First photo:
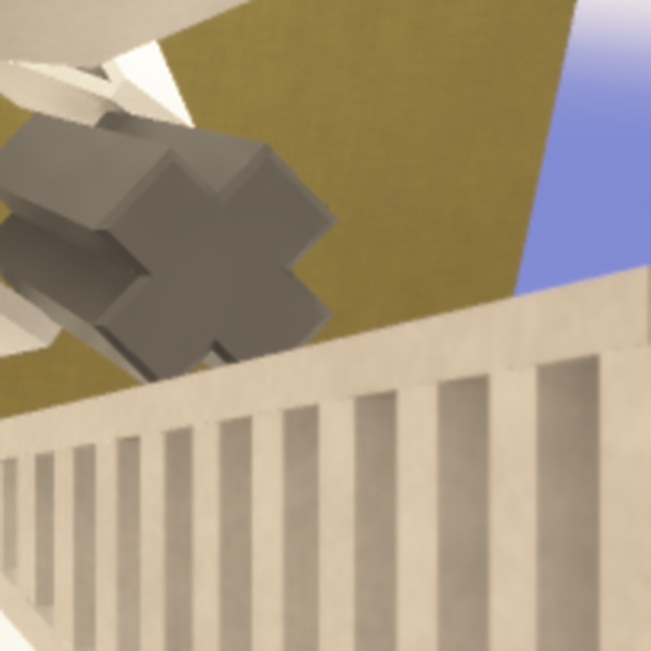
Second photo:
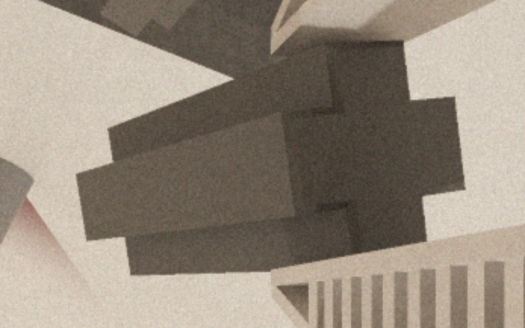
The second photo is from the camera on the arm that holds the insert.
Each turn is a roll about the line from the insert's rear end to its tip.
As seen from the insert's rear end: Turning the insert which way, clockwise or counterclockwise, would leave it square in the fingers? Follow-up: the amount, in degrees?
10 degrees clockwise

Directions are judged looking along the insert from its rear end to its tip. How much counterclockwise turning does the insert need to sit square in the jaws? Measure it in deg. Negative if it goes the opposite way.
-10

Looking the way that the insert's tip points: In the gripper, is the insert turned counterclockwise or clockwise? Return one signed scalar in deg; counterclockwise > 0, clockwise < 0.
10
